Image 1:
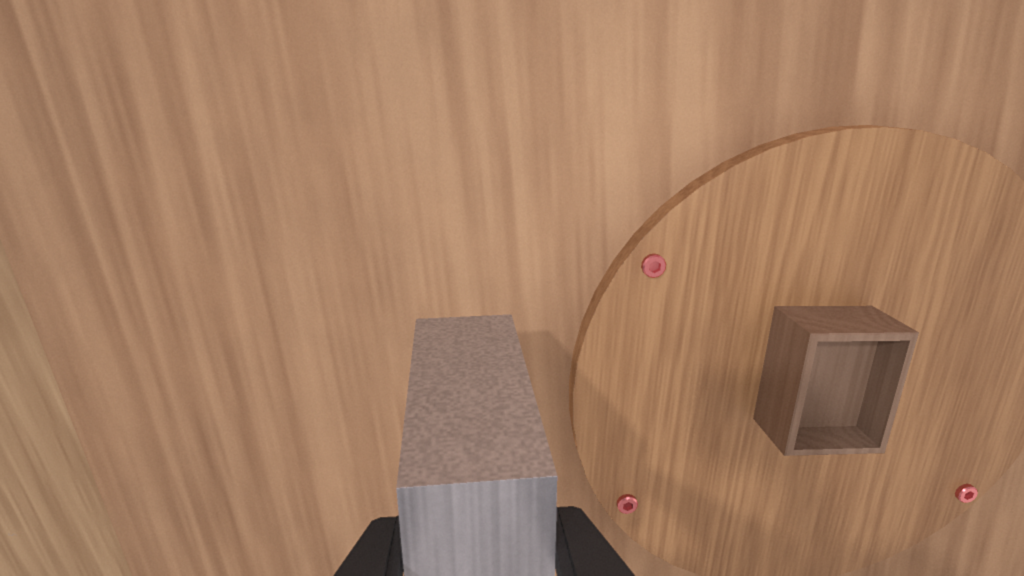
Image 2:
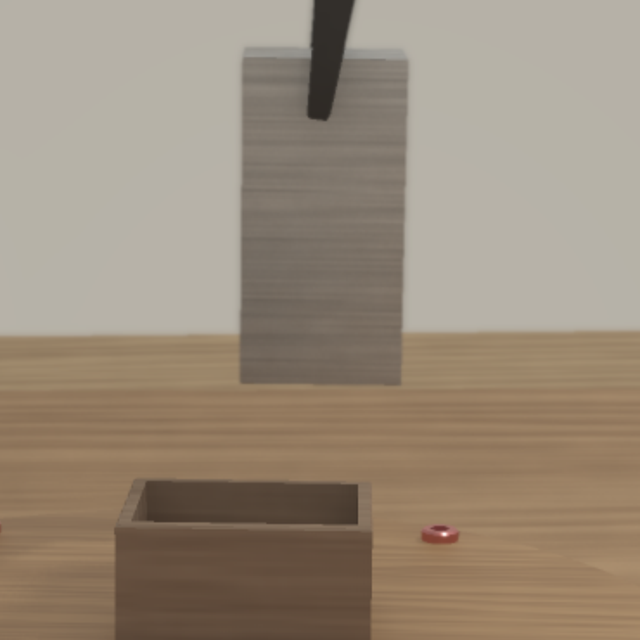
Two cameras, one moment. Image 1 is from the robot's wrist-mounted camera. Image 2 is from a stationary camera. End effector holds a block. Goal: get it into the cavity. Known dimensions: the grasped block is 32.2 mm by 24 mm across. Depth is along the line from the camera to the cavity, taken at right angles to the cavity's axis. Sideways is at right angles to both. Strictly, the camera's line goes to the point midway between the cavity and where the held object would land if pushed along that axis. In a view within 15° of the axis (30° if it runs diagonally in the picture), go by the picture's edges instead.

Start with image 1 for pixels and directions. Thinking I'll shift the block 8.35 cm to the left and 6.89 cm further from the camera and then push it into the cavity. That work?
Not yet. That move goes the wrong way. Move the block 8.35 cm to the right and 6.89 cm further from the camera. Then guide it straight in.
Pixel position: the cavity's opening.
[850, 396]
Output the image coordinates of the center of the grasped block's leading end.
[466, 373]
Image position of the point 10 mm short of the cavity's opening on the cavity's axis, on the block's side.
[873, 416]
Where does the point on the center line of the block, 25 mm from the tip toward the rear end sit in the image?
[470, 426]
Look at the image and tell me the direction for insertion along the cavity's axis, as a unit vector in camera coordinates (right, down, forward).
[-0.07, -0.34, 0.94]
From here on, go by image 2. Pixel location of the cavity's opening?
[248, 502]
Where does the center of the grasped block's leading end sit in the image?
[319, 371]
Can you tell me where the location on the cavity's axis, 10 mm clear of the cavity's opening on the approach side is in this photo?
[248, 440]
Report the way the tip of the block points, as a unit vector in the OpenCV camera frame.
[-0.02, 0.97, 0.24]
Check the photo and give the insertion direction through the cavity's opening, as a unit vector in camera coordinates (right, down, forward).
[-0.01, 0.98, 0.21]
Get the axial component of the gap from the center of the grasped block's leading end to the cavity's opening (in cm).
0.06
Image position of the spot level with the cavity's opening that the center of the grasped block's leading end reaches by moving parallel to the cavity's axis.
[319, 374]
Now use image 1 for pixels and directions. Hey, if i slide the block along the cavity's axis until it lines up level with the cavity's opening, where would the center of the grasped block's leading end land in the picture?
[466, 372]
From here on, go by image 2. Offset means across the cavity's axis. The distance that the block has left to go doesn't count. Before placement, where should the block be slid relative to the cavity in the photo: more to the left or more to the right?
It should be slid more to the left.
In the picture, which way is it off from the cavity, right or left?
right
